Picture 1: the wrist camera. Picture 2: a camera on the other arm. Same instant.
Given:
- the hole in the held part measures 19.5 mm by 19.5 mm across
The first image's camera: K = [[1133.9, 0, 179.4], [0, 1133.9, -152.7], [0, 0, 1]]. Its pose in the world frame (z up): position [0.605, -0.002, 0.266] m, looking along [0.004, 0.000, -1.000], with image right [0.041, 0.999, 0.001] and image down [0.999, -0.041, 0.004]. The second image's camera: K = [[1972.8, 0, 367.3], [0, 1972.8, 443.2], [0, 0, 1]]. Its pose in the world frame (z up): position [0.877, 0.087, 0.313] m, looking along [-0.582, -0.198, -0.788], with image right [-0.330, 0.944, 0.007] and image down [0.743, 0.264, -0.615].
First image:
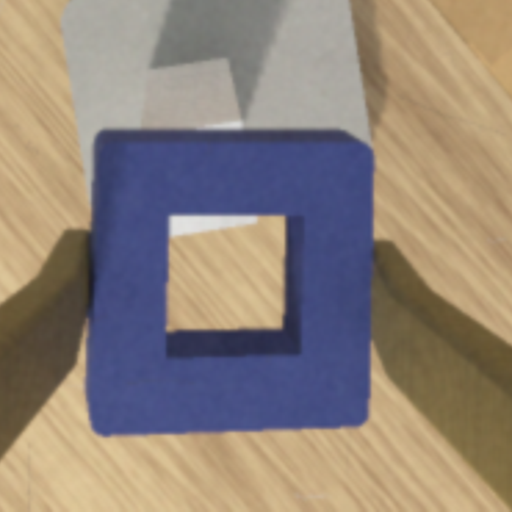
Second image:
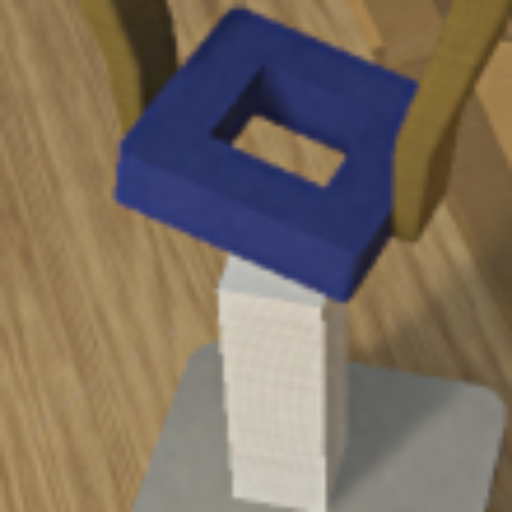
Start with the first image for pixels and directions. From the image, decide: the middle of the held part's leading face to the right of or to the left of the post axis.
Right
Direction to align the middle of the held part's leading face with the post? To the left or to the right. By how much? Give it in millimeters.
Left, 2.6 mm
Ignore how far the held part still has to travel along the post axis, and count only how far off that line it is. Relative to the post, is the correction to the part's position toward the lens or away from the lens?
Toward the lens
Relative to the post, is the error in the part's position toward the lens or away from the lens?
Away from the lens
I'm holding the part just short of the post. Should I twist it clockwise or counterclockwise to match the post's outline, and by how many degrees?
Counterclockwise, 11.1 degrees.
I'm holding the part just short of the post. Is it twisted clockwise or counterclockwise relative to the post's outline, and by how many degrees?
Clockwise, 11.1 degrees.
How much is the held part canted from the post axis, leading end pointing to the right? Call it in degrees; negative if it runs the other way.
-8.9
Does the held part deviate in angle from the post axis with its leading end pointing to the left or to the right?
Left
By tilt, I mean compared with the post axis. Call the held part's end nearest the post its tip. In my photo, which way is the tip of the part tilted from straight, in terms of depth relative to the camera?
Away from the camera
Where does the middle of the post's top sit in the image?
(198, 179)
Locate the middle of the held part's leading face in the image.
(221, 262)
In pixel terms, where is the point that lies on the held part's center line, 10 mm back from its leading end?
(234, 283)
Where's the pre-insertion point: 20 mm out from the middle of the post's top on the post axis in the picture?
(200, 217)
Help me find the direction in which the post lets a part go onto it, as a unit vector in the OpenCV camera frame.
[0.00, 0.00, 1.00]
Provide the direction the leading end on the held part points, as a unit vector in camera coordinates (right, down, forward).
[-0.15, 0.06, 0.99]
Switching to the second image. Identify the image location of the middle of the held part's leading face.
(283, 175)
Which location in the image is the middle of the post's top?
(282, 260)
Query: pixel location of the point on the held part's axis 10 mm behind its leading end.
(292, 128)
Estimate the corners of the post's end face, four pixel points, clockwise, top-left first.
(244, 214), (346, 231), (322, 307), (217, 289)
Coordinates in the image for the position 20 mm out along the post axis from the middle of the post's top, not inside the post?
(279, 174)
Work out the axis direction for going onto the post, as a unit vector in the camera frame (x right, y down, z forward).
[-0.01, 0.62, 0.79]
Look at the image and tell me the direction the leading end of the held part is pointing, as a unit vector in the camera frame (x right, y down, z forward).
[-0.17, 0.61, 0.77]
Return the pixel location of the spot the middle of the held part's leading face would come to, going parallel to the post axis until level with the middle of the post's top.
(287, 285)
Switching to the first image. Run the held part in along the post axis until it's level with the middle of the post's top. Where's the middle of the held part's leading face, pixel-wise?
(216, 208)
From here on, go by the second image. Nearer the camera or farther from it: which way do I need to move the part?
Farther from it.
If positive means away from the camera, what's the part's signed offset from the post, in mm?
-5.8 mm
